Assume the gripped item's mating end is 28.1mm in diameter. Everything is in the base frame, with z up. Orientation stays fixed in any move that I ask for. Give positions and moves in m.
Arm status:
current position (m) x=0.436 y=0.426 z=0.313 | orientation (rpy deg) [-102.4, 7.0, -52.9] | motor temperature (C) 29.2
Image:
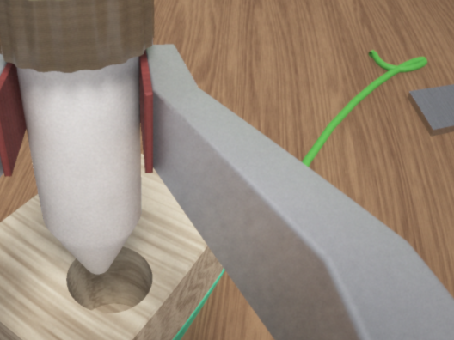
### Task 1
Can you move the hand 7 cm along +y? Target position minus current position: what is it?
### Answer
x=0.000 y=0.070 z=0.000
